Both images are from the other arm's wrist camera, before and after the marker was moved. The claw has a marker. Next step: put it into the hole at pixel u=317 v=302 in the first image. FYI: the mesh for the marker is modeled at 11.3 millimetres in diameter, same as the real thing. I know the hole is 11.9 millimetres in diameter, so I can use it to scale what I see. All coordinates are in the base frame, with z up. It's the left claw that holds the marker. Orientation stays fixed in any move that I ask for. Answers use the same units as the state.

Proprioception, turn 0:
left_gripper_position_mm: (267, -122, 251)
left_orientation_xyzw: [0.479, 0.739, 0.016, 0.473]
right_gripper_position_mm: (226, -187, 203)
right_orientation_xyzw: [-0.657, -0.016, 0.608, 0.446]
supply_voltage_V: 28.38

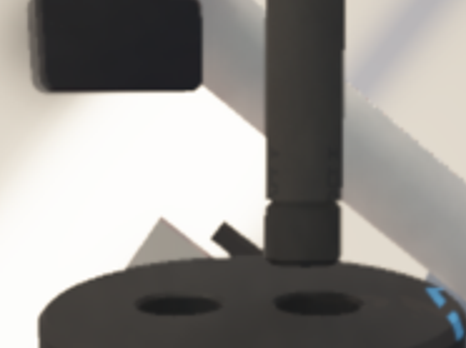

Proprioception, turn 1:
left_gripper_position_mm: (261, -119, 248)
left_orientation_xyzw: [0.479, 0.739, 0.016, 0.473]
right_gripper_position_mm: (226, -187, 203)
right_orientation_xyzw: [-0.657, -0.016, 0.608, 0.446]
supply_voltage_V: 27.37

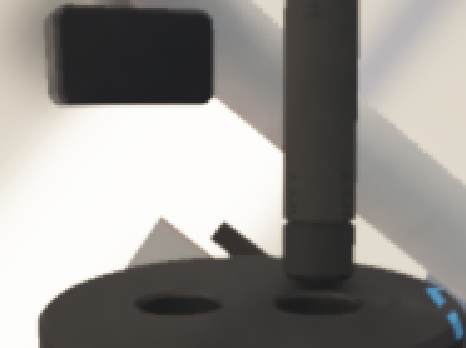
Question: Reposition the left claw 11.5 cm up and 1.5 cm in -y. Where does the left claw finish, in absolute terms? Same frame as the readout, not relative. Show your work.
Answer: Now at (261, -119, 248)
Move by (0, -15, 115)
x: 261 + 0 = 261
y: -119 - 15 = -134
z: 248 + 115 = 363
=> (261, -134, 363)
